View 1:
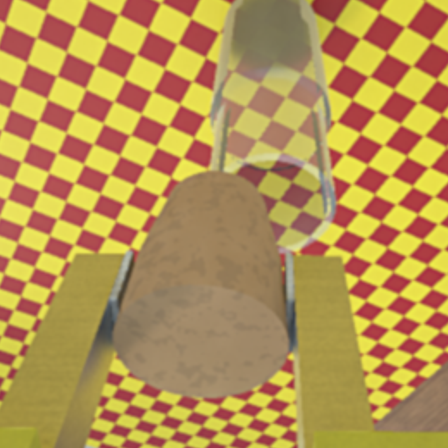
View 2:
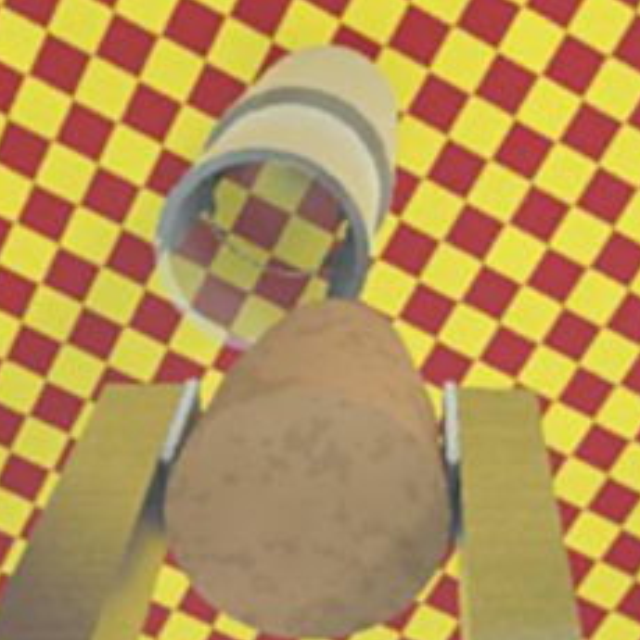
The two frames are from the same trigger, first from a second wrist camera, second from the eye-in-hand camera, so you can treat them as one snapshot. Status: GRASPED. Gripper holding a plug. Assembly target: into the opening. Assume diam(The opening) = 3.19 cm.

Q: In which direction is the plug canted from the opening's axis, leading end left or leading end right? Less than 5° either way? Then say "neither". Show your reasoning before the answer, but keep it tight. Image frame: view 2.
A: Leading end at (334, 371)
30 mm back along its center line: (315, 476)
If it were straight, that would be at (315, 476)
The difference has a component of 0.0 px left
At about 7.98 px/mm, that's 0.0 / 7.98 = 0.0 mm
Its back end leans asin(0.0 / 30) = 0° that way
Final answer: neither

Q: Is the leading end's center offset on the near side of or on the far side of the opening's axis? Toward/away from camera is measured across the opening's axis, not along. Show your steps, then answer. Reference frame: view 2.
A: View 2: leading end at (334, 371), opening at (262, 252)
View 1: leading end at (216, 210), opening at (270, 206)
Let g be the gap along the axis, d the offset away from view 2's camera, and s the offset to the right in view 2
s ≈ 16.7 mm
In view 2 it looks 12.0 mm out along the axis: 0.35 g + 0.93 d - 0.13 s = 12.0
In view 1 it looks 0.8 mm out along the axis: 0.64 g - 0.73 d - 0.24 s = 0.8
Solving: g = 17.4 mm, d = 8.7 mm
Final answer: far side

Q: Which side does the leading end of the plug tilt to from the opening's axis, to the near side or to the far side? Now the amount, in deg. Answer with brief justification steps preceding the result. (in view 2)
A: If it were straight, the plug would be seen about 26° from end-on
It's seen about 26° from end-on
Its back end leans 26 - 26 = 0°
Final answer: 0°
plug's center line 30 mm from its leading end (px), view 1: (205, 307)
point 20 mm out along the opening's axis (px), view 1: (270, 258)
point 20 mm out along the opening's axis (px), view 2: (242, 296)
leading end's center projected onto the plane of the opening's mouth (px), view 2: (342, 326)
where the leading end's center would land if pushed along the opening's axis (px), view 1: (221, 167)
